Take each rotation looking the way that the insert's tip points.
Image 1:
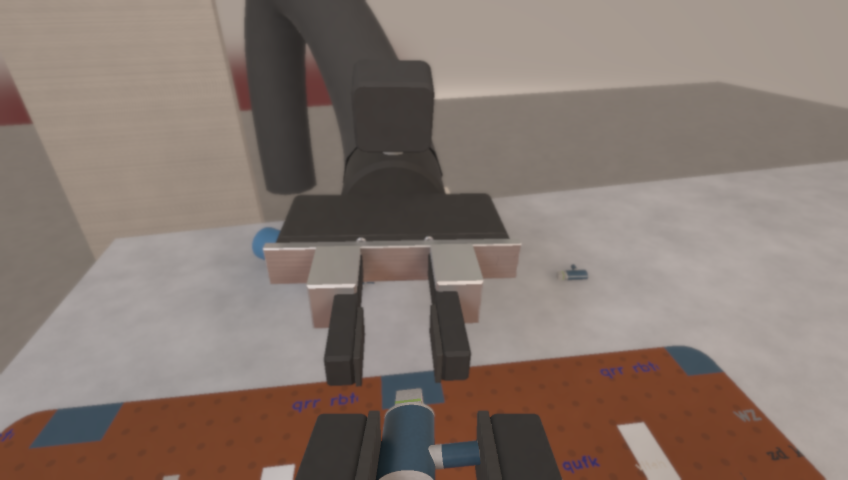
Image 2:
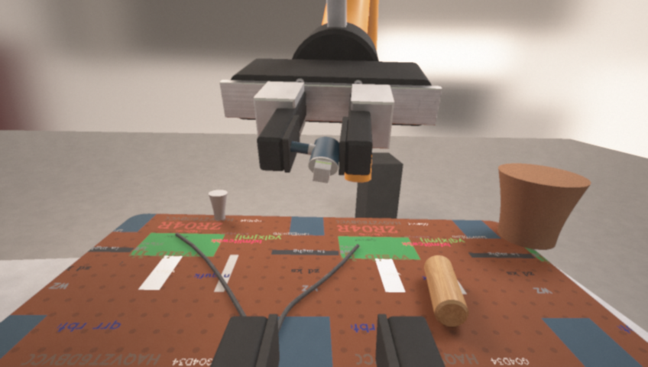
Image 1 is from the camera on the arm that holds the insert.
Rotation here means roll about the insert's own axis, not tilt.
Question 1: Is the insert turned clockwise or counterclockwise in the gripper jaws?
counterclockwise
